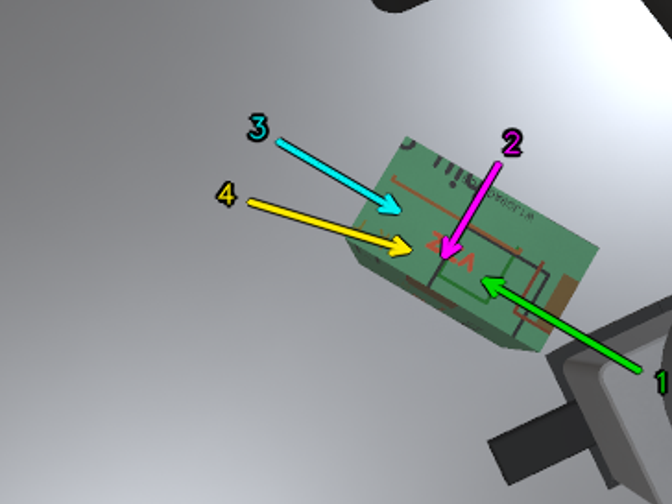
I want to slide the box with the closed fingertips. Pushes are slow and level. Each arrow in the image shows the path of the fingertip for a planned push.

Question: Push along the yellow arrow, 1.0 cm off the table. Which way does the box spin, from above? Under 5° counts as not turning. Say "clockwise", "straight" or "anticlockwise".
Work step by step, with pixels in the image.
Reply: The push goes from (250, 202) to (408, 250).
In the image, it goes mostly right.
The center of mass is at (460, 257). Projected to the push's height, it's at (454, 264).
The push's line passes through the center of mass.
Pushing right, through the center of mass, slides it with almost no turn.
Answer: straight
